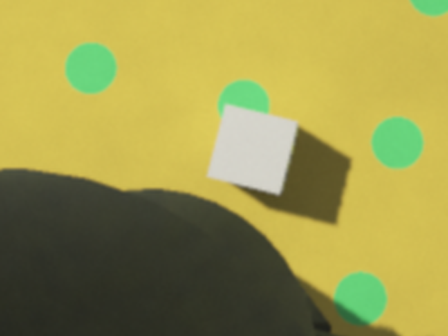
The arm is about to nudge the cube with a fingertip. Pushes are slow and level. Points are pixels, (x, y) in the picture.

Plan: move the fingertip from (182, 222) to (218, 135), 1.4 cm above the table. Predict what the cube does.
It slides, and turns clockwise by about 45° (seen from above).

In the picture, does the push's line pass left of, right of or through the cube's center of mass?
Left of it

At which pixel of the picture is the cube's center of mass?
(255, 149)

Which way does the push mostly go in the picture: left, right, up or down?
up
